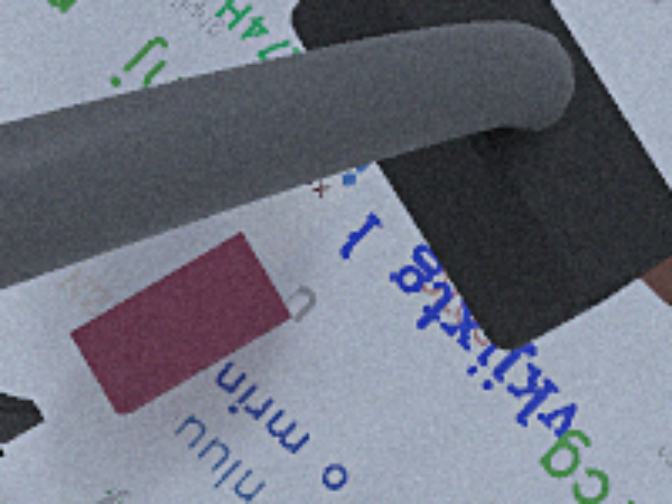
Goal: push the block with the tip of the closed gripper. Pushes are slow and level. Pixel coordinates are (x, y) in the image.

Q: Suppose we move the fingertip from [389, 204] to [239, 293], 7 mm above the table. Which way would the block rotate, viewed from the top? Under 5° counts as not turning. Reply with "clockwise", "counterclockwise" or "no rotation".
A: no rotation
